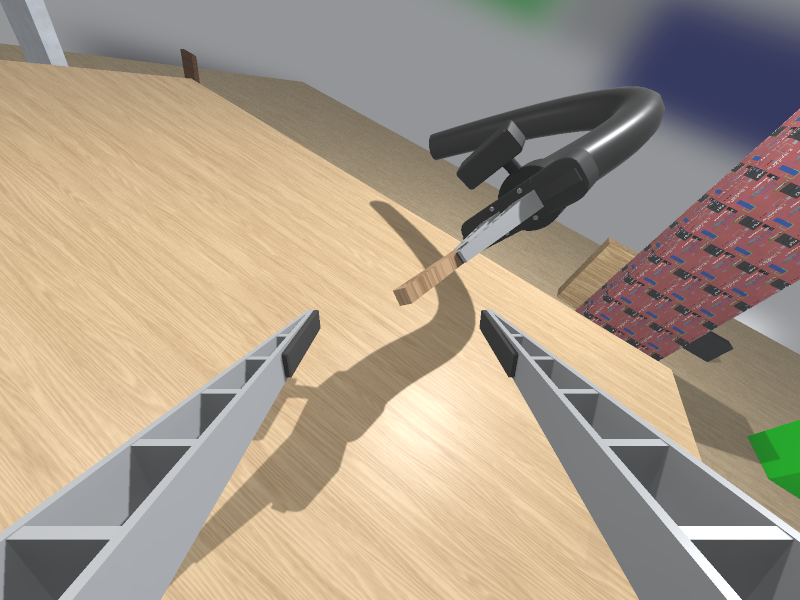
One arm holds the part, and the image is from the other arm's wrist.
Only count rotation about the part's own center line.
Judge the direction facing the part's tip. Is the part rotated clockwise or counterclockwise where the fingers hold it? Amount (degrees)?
10 degrees clockwise

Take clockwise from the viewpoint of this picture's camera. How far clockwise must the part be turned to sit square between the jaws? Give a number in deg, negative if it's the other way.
-10
